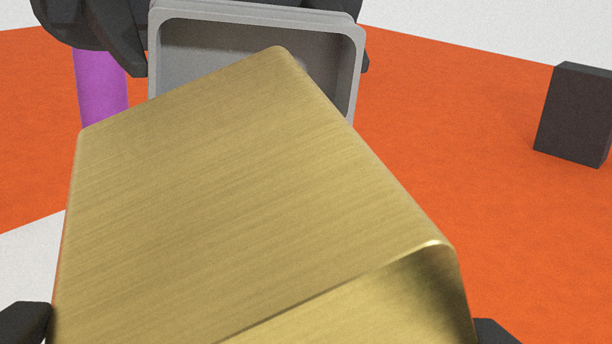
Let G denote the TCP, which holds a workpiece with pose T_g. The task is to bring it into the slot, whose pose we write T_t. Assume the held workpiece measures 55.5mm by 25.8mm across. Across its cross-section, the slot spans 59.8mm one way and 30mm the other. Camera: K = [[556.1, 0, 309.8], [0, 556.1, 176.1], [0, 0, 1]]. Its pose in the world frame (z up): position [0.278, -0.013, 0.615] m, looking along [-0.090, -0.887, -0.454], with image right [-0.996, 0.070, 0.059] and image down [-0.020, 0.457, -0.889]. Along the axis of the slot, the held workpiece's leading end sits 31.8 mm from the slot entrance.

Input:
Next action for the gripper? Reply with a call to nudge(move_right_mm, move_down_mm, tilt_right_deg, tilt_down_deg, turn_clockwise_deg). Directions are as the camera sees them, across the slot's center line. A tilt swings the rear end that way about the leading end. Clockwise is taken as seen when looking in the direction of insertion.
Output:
nudge(16.9, -5.6, -7, -6, 27)
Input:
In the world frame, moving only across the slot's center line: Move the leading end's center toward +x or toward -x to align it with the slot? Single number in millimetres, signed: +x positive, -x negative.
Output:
-16.5
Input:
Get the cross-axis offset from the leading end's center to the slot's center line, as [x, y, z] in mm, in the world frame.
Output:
[-16.5, -2.0, 6.4]
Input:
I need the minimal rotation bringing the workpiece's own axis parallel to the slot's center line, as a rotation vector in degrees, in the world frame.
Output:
[6, 1, -7]
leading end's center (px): (201, 130)
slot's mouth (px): (257, 75)
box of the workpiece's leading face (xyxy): [70, 40, 317, 214]
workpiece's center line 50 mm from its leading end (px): (235, 246)
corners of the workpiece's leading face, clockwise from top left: (70, 133), (284, 40), (317, 127), (124, 214)
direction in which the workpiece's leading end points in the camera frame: [-0.28, -0.48, 0.83]
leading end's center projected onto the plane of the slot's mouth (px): (202, 96)
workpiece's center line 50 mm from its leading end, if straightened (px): (199, 224)
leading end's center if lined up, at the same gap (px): (267, 105)
